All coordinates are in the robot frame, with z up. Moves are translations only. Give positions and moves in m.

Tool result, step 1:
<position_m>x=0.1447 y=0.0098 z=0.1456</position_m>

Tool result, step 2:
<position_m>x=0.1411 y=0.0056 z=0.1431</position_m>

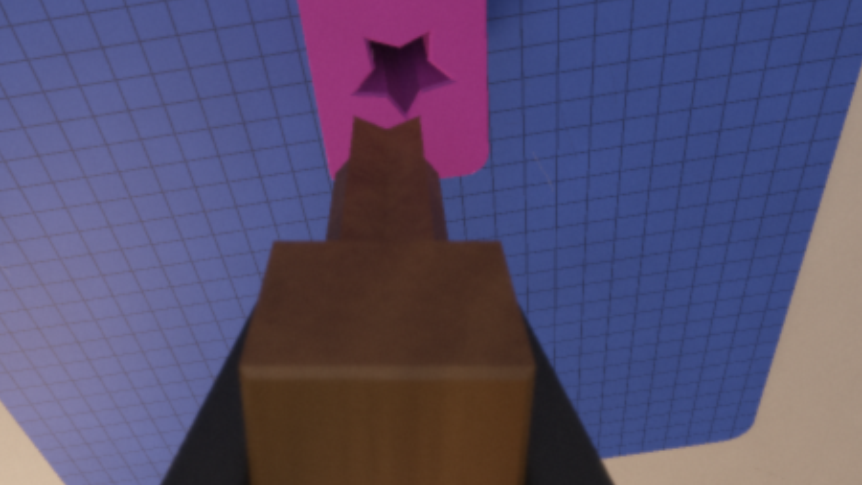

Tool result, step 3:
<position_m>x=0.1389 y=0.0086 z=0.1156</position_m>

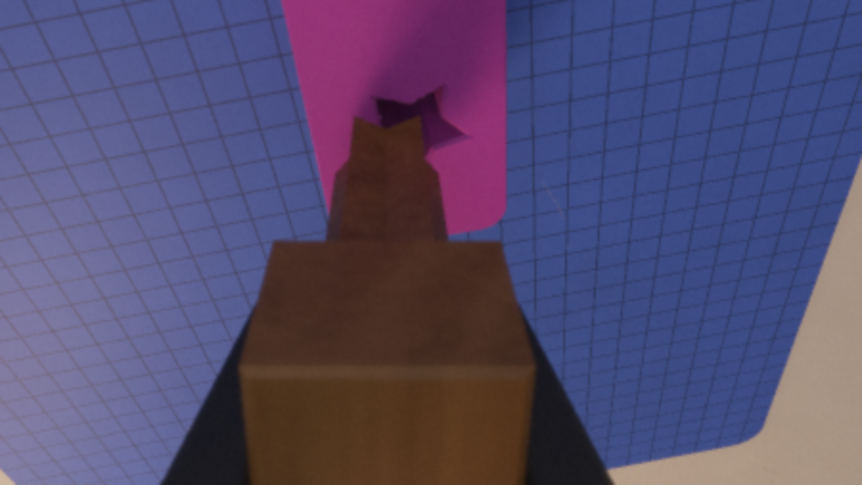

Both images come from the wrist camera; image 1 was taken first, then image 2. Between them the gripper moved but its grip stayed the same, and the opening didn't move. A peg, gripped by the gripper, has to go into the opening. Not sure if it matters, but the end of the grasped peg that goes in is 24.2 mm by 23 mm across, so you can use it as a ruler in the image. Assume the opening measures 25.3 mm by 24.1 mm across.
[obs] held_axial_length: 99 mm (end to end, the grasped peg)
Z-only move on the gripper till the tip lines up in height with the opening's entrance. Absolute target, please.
x=0.1389 y=0.0086 z=0.1115
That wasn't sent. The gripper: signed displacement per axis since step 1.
x=-0.0058 y=-0.0012 z=-0.0300
